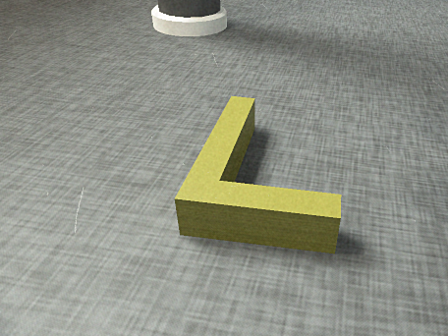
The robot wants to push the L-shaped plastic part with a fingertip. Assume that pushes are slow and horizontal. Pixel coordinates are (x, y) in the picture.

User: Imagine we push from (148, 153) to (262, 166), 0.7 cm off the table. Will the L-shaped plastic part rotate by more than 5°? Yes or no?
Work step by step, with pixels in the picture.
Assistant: In the picture, it goes mostly right.
The center of mass is at (240, 175). Projected to the push's height, it's at (240, 181).
The push's line passes above the center of mass.
Pushing right, above the center of mass, turns it clockwise.
Answer: Yes
